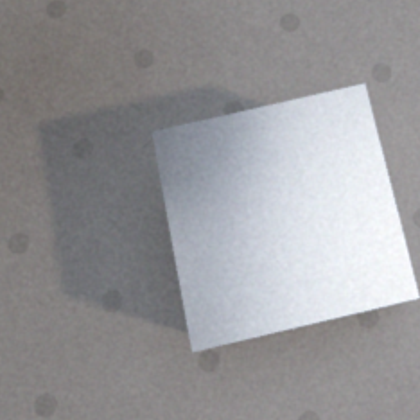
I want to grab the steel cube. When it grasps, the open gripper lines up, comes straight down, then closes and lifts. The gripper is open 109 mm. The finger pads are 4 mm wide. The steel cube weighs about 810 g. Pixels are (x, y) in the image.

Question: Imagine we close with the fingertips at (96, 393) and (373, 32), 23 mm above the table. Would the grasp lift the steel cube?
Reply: No.
